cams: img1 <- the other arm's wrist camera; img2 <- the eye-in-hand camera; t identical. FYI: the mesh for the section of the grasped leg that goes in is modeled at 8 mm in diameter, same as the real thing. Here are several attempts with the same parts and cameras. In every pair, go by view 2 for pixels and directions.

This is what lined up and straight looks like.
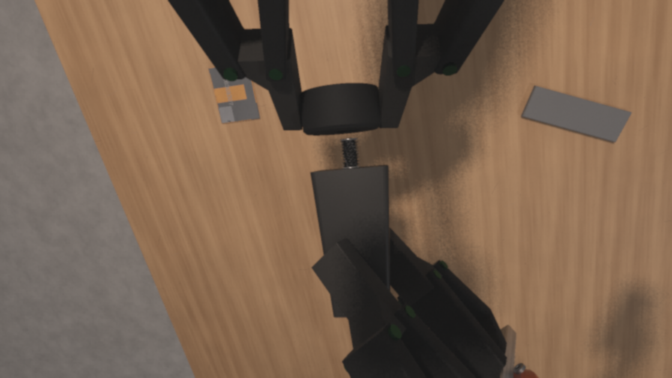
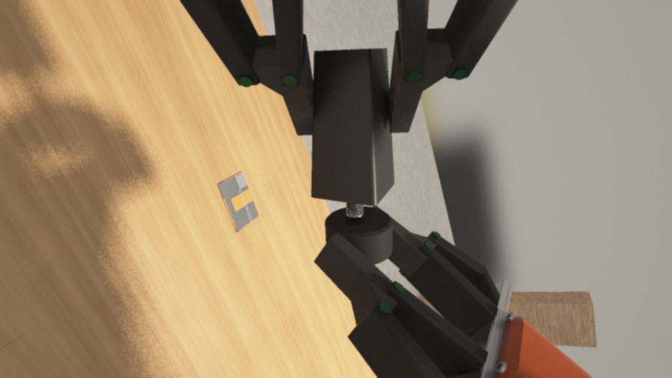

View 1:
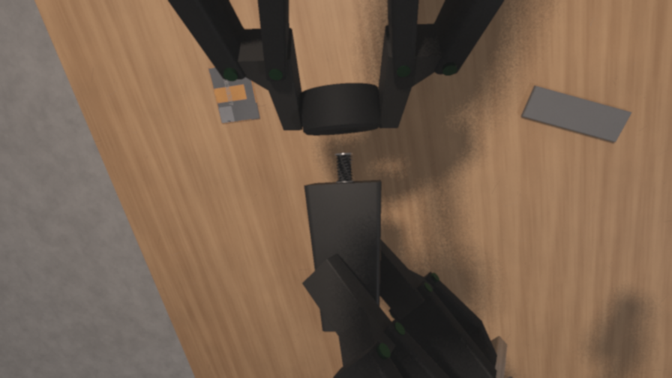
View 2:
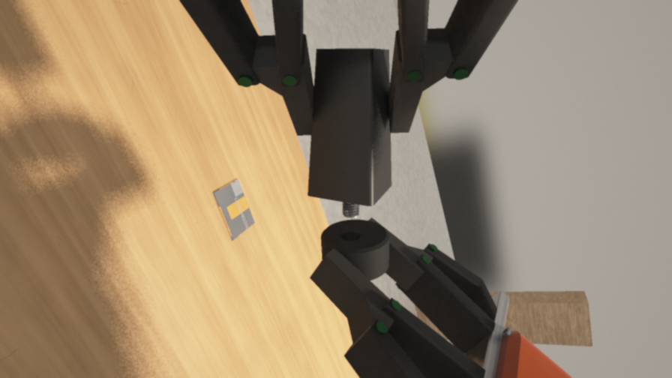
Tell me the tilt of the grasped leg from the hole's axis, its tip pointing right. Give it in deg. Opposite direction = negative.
-2

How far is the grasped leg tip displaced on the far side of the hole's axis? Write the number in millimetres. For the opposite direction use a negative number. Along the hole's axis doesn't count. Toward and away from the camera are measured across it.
3.0
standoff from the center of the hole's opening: 8.9 mm

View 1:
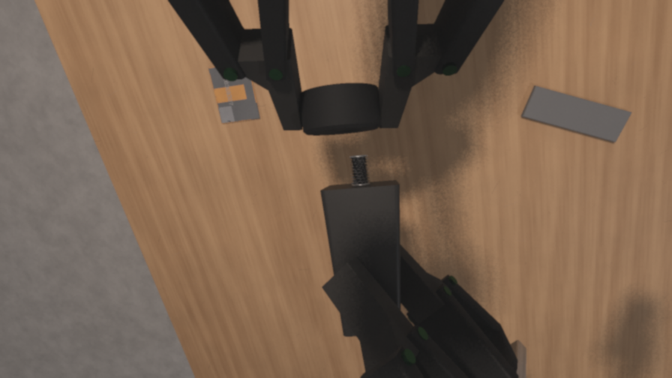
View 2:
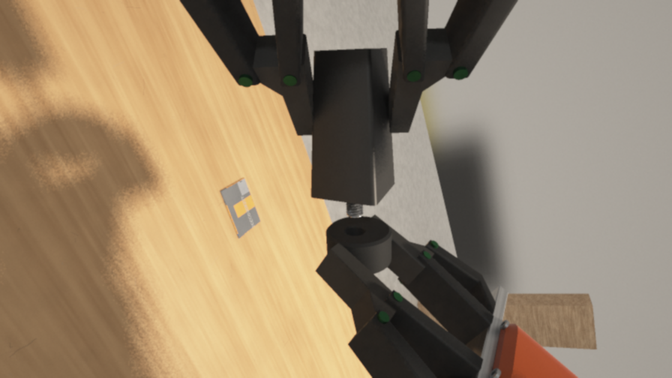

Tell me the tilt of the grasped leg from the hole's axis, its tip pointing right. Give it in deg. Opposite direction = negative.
0

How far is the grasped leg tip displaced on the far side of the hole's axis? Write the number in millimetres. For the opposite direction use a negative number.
-3.8
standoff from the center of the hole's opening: 10.4 mm
